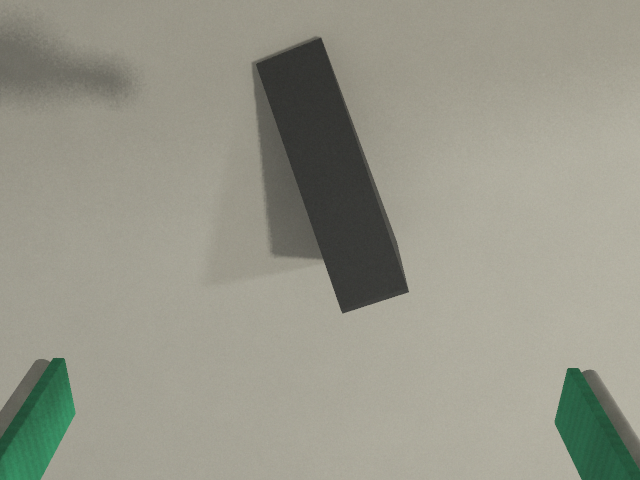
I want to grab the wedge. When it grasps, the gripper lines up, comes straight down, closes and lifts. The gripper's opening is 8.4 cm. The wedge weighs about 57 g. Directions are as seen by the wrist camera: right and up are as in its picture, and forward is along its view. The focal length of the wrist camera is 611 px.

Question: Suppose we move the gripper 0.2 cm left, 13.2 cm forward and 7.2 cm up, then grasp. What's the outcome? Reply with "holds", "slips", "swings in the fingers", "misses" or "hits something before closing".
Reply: slips
